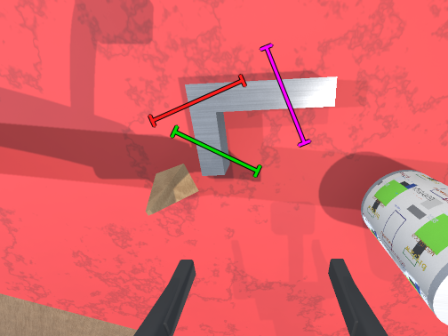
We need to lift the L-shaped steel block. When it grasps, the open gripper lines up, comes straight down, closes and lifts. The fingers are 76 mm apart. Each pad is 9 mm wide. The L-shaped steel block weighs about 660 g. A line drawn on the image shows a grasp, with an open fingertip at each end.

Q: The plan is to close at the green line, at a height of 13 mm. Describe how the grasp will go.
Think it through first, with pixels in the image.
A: Open fingertips: (174, 131) and (257, 171)
Way in: clear.
The fingers overlap it by 18 mm from their tips.
Width at the pads: 26 mm
Once gripped, the pads press on it about 15° from head-on.
Weight: about 660 g
Center of mass: (245, 110), 42 mm horizontally from the middle of where it's gripped
That's more twist than the pads can resist.
Answer: It swings in the fingers, since they grip too far from its center of mass.
